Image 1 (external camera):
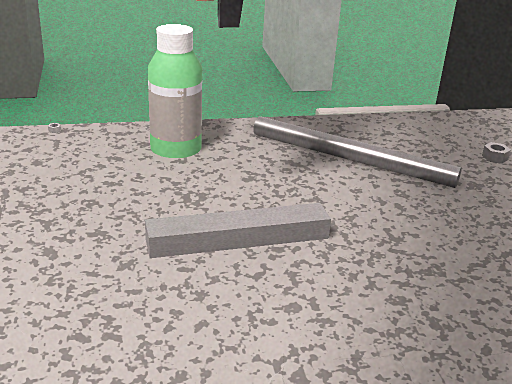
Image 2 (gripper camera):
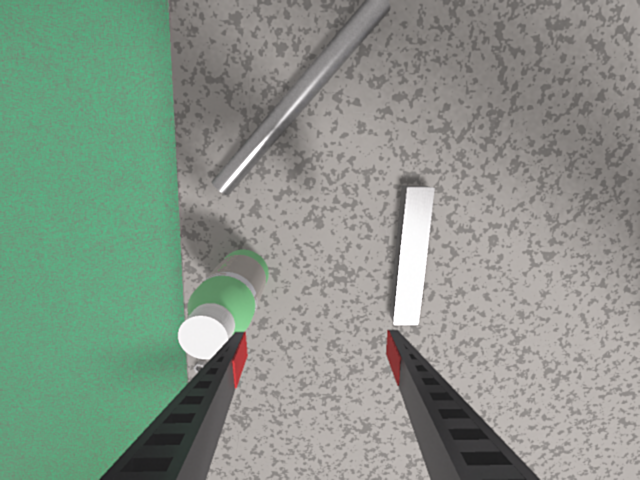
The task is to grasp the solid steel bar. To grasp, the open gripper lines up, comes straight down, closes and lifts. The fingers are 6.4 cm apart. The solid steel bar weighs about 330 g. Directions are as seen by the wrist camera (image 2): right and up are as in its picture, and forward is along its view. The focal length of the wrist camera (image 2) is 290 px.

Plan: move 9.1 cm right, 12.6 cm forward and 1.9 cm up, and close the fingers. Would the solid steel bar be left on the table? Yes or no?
No
